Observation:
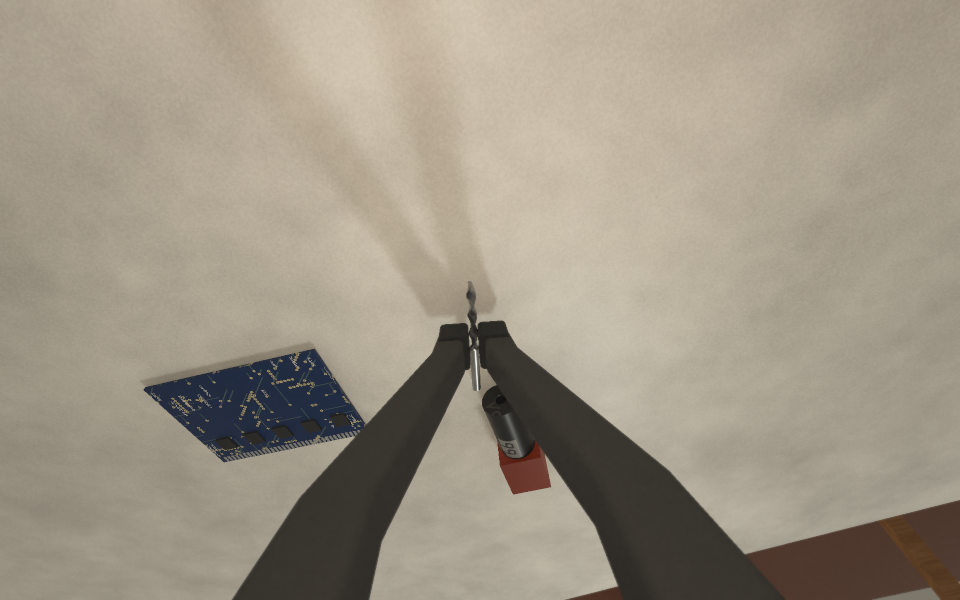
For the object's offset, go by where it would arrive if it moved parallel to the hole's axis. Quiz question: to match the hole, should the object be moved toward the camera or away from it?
Toward it
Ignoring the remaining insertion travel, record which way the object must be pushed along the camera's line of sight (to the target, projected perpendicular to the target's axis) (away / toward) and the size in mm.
Toward, 2.4 mm
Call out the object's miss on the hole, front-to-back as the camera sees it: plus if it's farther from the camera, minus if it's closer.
+2.4 mm
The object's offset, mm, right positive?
-7.4 mm
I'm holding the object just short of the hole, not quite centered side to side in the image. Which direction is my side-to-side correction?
Rightward.
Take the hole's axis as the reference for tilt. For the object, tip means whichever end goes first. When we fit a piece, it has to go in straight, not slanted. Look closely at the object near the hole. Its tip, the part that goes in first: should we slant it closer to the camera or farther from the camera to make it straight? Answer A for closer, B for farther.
A
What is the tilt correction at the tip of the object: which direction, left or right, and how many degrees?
Right, 13°
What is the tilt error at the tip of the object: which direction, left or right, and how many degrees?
Left, 13°
